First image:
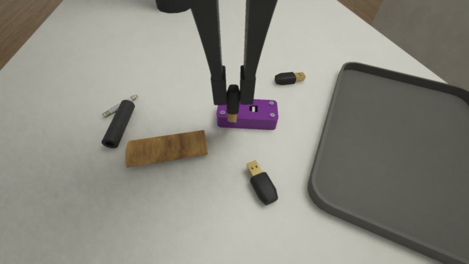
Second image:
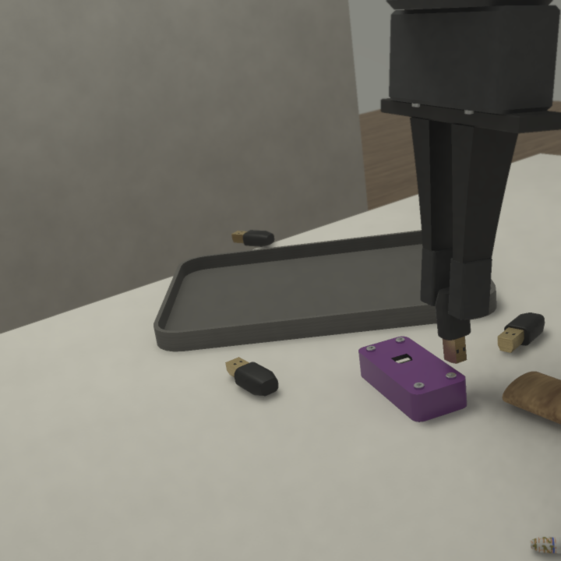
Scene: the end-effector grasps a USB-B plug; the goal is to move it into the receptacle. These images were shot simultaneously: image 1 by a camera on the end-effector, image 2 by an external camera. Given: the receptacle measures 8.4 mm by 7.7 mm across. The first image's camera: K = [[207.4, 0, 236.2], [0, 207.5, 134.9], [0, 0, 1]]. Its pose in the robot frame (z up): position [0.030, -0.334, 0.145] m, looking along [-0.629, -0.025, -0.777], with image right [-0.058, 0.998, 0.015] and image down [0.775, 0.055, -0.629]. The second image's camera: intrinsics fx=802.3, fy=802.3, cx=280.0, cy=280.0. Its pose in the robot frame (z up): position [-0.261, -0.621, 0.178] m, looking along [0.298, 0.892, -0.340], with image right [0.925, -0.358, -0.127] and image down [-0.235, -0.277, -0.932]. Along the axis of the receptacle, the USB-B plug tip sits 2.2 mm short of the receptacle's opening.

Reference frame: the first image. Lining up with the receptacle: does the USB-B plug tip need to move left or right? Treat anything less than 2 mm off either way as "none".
Right
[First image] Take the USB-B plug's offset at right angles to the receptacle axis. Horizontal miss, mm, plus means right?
-19 mm
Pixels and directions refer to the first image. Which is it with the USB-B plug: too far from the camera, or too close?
Too close to the camera, 17 mm.
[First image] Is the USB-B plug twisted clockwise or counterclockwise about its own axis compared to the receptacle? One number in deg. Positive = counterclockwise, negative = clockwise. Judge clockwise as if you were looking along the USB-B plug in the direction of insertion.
5
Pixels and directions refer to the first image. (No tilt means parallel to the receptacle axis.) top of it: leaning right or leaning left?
right
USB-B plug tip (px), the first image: [231, 119]
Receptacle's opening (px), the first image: [253, 108]
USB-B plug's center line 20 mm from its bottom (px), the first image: [232, 101]
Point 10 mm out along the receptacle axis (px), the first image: [254, 100]
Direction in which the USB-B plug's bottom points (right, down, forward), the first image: [-0.06, 0.62, 0.78]
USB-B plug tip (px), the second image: [456, 359]
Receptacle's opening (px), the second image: [402, 358]
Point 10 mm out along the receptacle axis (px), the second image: [401, 338]
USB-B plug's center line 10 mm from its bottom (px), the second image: [454, 338]
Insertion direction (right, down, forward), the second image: [0.13, 0.93, 0.34]
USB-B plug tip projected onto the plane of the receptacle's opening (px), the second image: [456, 364]
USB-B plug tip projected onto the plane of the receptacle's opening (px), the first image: [231, 120]
